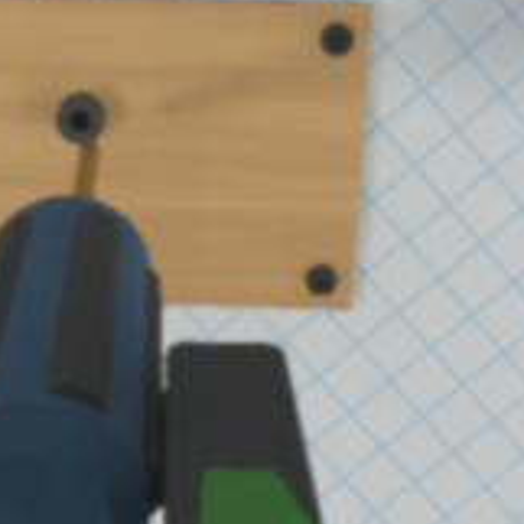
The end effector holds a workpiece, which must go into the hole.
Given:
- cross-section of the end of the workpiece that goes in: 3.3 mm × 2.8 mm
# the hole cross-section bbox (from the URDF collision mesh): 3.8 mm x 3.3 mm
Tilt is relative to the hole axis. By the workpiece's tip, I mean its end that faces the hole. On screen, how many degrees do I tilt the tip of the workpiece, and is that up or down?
2.6°, down

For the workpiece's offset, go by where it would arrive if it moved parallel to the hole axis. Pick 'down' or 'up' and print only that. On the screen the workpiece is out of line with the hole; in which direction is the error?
down

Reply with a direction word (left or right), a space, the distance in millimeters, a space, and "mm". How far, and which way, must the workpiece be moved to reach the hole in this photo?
left 2.3 mm

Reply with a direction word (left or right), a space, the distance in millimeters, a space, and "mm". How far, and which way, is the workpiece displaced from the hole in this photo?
right 2.3 mm
